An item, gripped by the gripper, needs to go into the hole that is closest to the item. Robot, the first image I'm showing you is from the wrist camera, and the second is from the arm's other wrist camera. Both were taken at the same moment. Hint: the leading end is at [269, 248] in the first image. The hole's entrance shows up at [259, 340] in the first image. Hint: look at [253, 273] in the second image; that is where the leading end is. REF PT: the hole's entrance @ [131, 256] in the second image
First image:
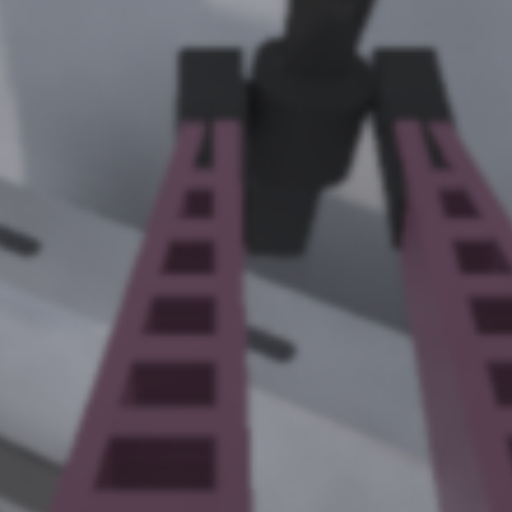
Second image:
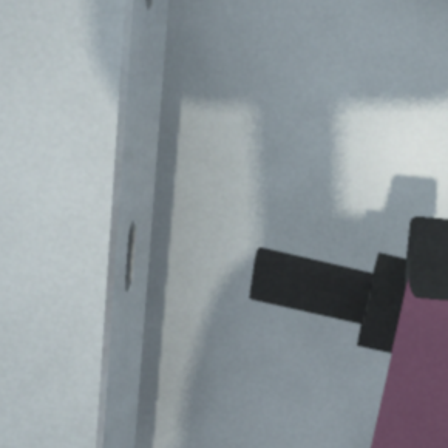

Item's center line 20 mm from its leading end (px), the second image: [376, 301]
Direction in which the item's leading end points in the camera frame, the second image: [-0.97, -0.22, -0.10]
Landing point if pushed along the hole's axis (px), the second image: [130, 257]
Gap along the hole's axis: 19.1 mm

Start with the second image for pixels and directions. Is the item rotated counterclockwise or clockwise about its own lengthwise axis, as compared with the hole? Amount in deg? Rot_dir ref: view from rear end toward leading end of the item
Counterclockwise, 25 degrees

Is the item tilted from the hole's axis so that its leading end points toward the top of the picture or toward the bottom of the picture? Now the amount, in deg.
Up, 5 degrees

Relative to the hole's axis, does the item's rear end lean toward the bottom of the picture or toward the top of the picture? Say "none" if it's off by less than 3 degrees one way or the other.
Down

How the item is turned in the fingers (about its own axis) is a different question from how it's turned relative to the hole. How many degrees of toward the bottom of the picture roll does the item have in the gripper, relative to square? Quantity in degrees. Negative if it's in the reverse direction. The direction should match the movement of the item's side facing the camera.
0
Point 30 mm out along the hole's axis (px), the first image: [276, 189]
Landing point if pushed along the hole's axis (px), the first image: [258, 341]
